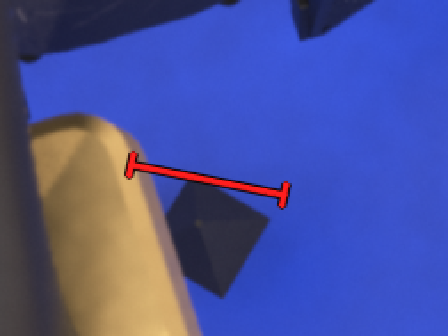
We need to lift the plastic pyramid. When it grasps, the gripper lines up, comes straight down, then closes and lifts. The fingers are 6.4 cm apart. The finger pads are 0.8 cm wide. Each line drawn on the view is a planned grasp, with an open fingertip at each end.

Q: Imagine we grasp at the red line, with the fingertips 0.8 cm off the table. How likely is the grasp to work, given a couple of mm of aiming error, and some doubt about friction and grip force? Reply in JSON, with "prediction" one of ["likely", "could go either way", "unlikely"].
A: {"prediction": "unlikely"}
